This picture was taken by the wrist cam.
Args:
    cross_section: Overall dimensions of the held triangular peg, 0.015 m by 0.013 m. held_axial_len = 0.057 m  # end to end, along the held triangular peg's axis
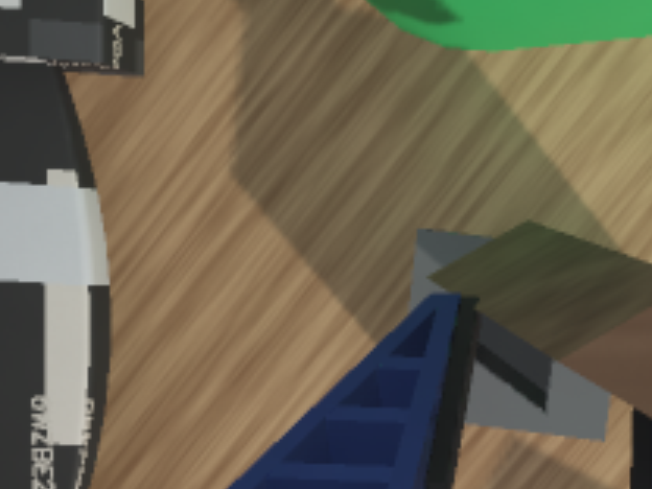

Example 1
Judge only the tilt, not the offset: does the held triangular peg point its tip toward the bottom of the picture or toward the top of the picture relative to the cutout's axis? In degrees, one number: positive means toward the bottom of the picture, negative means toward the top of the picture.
-6

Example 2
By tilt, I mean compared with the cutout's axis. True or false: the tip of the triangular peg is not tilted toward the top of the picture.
False

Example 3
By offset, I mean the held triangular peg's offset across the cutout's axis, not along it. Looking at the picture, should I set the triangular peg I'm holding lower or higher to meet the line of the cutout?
lower

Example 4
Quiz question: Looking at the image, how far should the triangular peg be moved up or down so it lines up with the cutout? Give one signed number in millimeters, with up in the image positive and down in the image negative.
-7.6 mm

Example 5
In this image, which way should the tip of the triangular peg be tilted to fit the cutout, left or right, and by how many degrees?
Right, 19 degrees

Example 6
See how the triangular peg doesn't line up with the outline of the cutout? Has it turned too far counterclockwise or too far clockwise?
counterclockwise

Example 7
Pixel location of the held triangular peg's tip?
[492, 278]

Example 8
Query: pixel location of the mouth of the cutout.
[512, 336]

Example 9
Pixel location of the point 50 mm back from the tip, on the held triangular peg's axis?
[624, 348]

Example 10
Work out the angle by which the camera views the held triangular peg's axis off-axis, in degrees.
16°

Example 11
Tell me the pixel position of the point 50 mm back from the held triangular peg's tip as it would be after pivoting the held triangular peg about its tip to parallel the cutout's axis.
[449, 291]

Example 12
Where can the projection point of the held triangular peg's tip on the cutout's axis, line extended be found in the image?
[511, 338]

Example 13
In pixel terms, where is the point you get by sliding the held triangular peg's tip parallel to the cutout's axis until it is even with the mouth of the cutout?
[494, 277]
